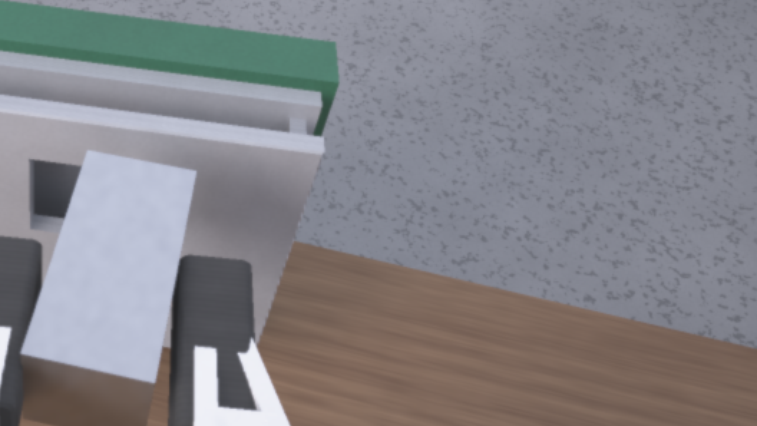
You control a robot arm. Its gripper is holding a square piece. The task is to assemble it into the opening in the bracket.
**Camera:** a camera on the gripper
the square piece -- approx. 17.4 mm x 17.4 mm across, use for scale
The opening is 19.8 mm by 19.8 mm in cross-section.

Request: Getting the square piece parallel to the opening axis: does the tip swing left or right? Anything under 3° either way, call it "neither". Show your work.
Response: Tip at (137, 197)
30 mm back along its center line: (97, 351)
If it were straight, that would be at (113, 354)
The difference has a component of 16.7 px left
At about 7.14 px/mm, that's 16.7 / 7.14 = 2.3 mm
Its back end leans asin(2.3 / 30) = 4° that way, so its tip points right
Answer: Left

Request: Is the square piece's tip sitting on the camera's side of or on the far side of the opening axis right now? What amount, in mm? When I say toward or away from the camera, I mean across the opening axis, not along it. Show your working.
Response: Tip at (137, 197), opening at (81, 202)
Gap along the axis ≈ 11.3 mm
Pushed straight in, it lands at (144, 149)
Its miss has a component of 63.1 px towards the camera
Scale that way ≈ 3.81 px/mm
Offset = 63.1 / 3.81 = 16.6 mm
Answer: 16.6 mm to the camera's side
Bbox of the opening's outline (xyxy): [28, 158, 138, 243]
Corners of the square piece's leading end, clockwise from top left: (87, 150), (196, 171), (183, 241), (83, 221)
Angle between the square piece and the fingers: 8°
